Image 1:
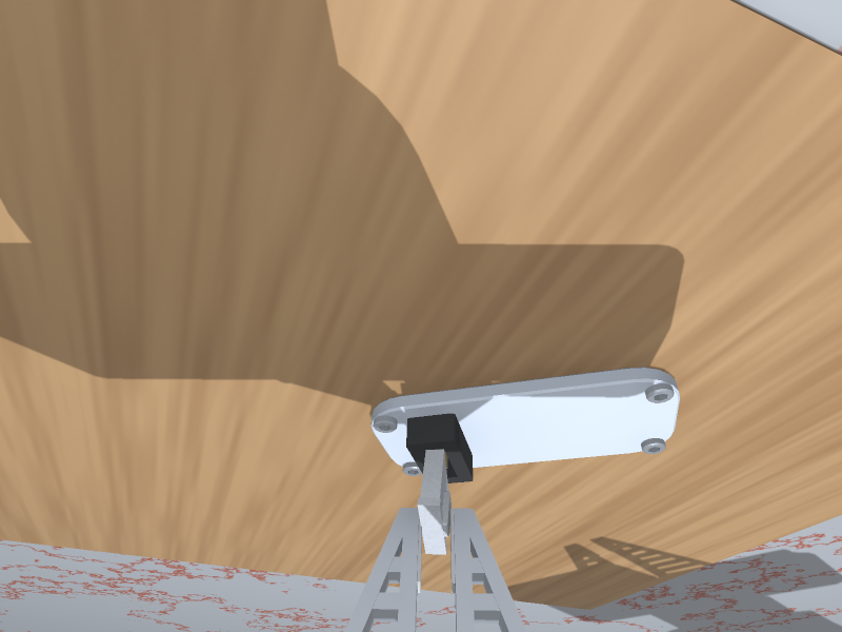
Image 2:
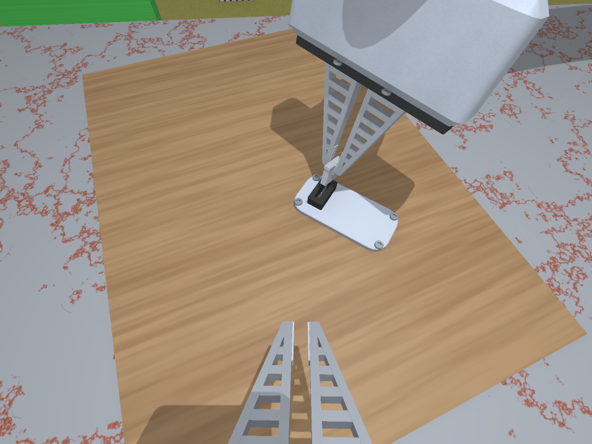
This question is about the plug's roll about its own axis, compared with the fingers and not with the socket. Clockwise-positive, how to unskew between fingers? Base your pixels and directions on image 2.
+5.2°
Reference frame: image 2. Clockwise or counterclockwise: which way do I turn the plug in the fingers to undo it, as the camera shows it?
clockwise
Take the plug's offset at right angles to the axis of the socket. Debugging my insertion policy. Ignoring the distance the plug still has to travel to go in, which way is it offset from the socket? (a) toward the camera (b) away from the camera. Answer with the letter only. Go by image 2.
b
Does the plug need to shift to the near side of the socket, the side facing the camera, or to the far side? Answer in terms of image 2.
near
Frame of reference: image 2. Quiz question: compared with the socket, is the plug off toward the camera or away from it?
Away from it
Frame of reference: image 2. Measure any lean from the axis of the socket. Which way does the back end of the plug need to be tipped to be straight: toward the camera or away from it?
The back end needs to be tipped toward the camera.
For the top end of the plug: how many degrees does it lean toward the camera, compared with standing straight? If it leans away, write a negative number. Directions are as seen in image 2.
-15.2°
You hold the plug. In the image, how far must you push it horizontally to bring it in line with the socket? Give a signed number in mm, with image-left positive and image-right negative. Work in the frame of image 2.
+3 mm
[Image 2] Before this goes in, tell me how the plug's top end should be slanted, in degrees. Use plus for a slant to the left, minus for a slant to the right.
+5.0°
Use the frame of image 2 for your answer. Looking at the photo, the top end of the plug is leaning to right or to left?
right
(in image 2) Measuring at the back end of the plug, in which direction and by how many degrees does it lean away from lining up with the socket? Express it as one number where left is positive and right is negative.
-5.0°
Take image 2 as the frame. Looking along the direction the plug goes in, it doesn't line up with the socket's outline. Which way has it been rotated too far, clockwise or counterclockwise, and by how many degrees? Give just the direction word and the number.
clockwise 7.8
